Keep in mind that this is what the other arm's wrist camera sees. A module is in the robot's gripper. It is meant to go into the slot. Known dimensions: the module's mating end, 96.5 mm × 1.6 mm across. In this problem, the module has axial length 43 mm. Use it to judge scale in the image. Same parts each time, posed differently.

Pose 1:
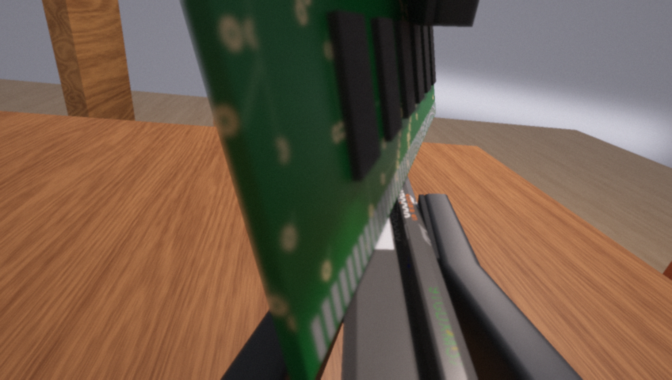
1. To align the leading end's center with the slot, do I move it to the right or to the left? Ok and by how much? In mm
Left, 3.0 mm
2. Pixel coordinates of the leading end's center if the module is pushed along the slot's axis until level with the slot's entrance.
(404, 221)
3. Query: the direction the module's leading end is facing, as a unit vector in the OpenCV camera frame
[0.16, 0.92, 0.36]
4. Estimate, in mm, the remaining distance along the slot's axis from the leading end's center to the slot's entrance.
12.6 mm

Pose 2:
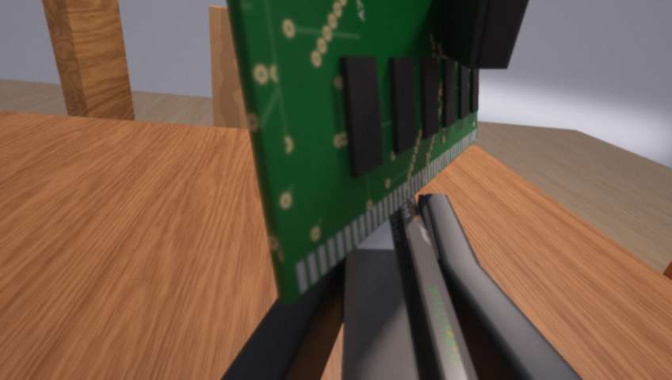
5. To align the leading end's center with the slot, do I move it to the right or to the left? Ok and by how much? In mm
Left, 7.8 mm
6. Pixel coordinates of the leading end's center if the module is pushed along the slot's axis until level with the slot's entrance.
(425, 205)
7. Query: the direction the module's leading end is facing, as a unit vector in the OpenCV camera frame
[0.10, 0.95, 0.29]
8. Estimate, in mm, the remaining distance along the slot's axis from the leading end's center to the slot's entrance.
6.2 mm

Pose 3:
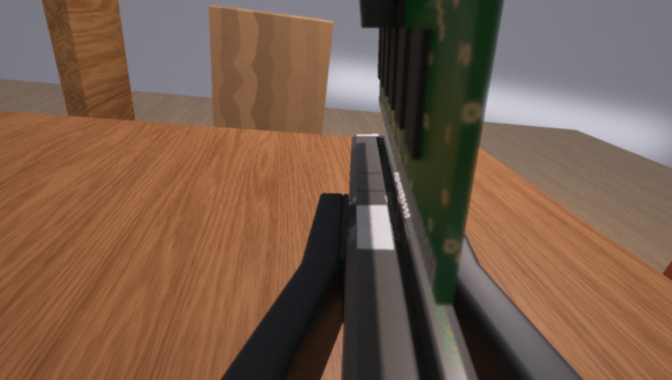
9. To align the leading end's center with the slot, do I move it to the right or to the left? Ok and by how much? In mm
0.0 mm
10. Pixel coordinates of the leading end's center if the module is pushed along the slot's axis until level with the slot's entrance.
(392, 194)
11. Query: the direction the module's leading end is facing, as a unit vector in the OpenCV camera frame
[0.02, 0.90, 0.43]
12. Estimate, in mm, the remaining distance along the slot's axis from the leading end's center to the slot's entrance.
11.6 mm

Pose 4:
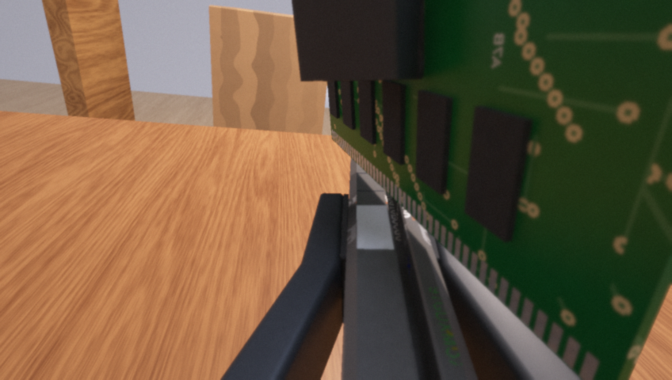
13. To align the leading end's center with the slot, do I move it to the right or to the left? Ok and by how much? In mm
Left, 0.8 mm
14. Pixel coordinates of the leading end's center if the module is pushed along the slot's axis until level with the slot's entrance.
(394, 208)
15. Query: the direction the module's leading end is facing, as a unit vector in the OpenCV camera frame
[0.08, 0.90, 0.43]
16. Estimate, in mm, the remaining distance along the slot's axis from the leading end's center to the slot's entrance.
2.6 mm
